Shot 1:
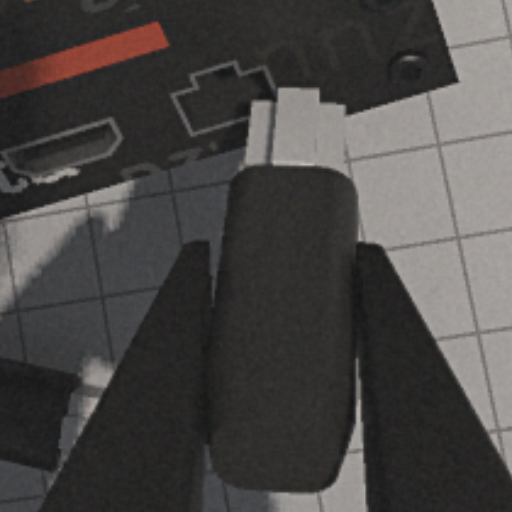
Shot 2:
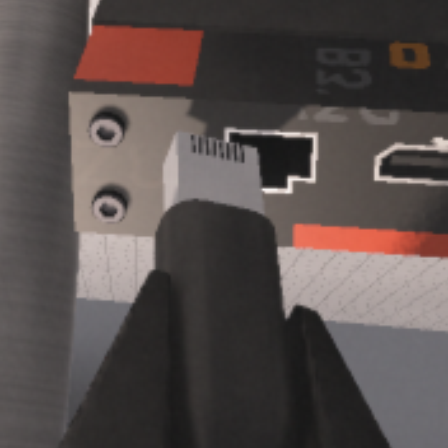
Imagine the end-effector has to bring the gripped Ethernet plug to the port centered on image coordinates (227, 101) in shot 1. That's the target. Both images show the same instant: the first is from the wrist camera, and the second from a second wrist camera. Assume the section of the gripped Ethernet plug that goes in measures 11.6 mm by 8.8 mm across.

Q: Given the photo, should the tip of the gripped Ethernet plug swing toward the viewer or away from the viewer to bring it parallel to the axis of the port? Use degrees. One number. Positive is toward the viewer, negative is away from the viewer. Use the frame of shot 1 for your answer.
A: +7
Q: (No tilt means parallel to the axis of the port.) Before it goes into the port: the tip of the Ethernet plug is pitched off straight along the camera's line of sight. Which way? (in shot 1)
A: Away from the lens
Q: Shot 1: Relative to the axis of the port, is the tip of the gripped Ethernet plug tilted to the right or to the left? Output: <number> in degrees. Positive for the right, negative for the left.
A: +9
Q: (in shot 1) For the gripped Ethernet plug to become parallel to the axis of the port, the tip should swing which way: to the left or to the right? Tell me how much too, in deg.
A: Left, 9 degrees
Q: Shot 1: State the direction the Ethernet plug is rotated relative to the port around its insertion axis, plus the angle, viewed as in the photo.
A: clockwise, 17°
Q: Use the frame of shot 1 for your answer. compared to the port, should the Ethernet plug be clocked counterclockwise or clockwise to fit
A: counterclockwise
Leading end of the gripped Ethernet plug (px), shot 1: [298, 122]
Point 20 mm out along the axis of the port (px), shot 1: [241, 217]
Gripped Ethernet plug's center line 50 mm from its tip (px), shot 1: [275, 445]
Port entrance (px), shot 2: [270, 155]
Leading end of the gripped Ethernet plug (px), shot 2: [209, 155]
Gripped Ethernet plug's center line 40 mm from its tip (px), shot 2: [224, 394]
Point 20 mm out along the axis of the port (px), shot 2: [263, 240]
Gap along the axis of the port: 5.0 mm
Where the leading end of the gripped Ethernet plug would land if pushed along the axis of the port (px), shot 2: [212, 136]
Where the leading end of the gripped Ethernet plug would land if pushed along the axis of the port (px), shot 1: [294, 96]
